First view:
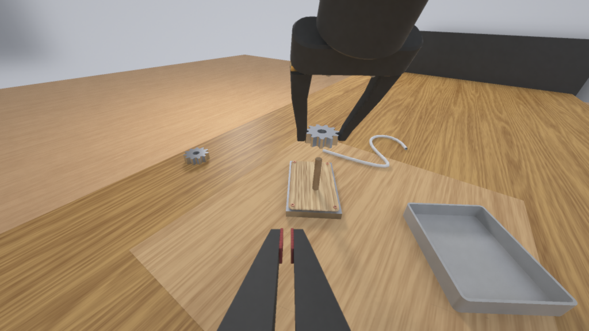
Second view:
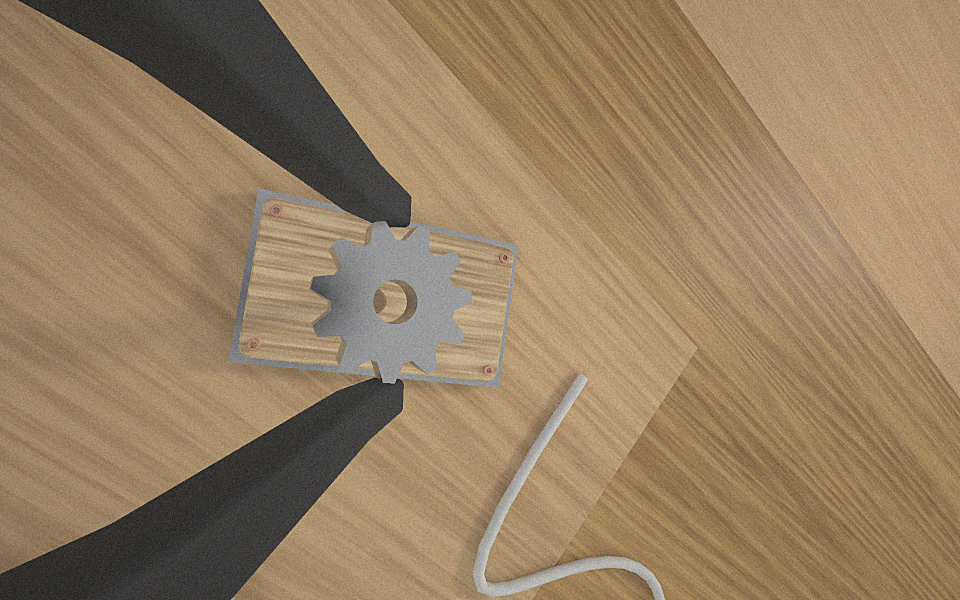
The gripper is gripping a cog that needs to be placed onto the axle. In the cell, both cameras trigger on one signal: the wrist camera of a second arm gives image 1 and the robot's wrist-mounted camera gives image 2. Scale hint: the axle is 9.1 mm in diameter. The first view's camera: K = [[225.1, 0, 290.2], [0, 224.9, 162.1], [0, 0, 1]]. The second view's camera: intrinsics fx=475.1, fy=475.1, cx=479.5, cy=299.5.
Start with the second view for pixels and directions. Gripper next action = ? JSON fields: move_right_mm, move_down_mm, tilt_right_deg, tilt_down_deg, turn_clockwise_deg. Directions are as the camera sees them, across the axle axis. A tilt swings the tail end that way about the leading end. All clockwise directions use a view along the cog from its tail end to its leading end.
{"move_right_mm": 0.4, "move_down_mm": 0.0, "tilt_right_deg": 0, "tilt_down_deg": 0, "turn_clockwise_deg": 0}
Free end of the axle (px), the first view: [318, 158]
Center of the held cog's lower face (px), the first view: [320, 140]
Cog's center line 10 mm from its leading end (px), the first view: [321, 133]
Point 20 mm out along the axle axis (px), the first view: [320, 145]
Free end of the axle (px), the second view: [373, 301]
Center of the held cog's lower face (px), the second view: [386, 301]
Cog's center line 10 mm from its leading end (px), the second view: [393, 301]
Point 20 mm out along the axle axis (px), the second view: [384, 301]
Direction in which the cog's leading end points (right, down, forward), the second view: [-0.37, 0.00, 0.93]
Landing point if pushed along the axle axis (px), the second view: [371, 301]
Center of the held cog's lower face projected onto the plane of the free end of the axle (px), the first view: [318, 158]
